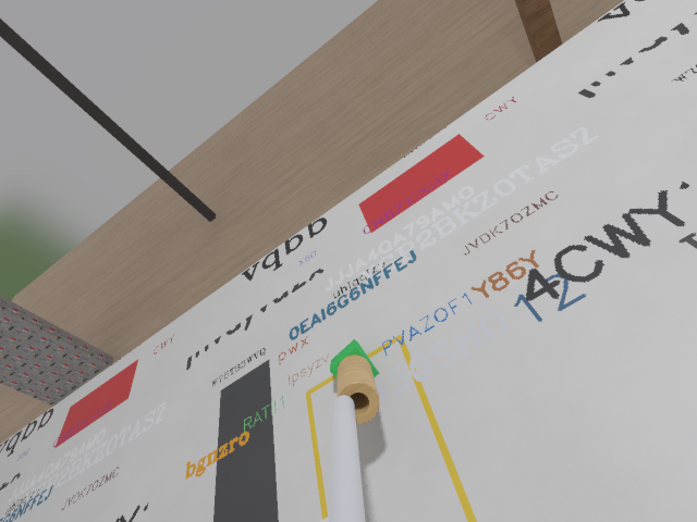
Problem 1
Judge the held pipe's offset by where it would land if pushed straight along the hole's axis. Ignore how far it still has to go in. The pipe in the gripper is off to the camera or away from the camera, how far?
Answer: To the camera, 1.3 mm.
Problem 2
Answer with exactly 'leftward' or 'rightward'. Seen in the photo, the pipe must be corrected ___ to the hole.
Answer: rightward
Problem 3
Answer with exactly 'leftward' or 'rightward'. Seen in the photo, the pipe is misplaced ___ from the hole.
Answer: leftward
